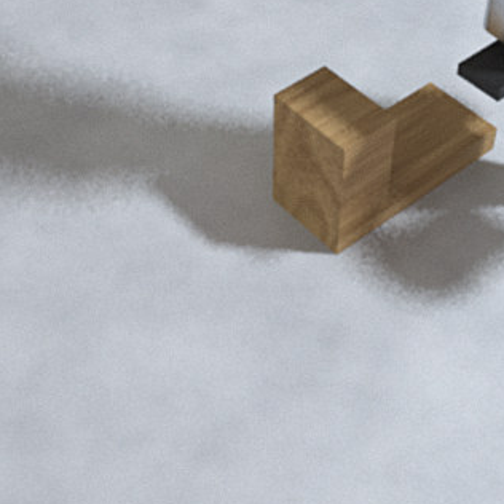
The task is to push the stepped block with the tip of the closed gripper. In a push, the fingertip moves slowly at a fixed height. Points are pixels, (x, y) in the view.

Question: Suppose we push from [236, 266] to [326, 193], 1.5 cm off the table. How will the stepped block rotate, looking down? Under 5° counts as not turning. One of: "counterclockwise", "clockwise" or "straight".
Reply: straight
